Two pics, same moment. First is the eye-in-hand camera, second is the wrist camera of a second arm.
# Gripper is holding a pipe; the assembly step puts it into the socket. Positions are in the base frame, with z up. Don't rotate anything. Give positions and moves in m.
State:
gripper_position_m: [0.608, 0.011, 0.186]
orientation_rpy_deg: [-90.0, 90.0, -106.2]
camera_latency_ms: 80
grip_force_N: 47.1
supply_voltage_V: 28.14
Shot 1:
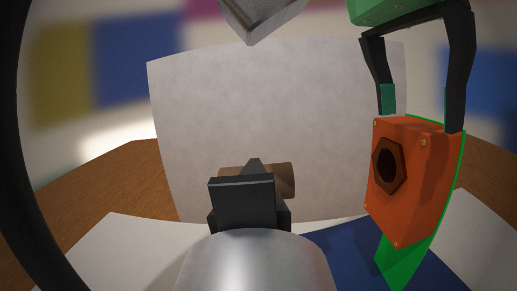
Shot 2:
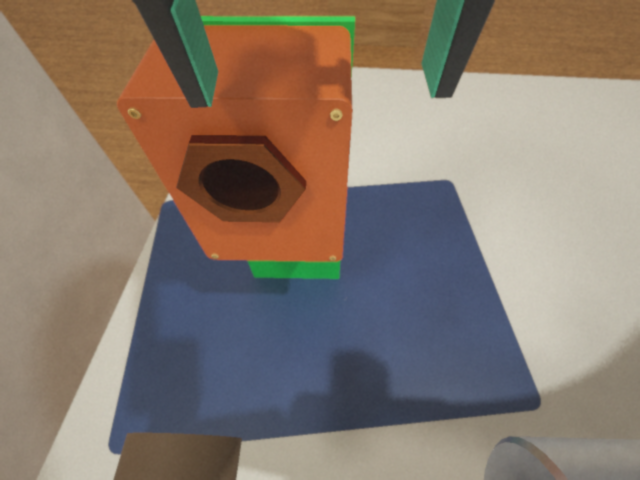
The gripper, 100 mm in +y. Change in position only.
[0.000, 0.100, 0.000]
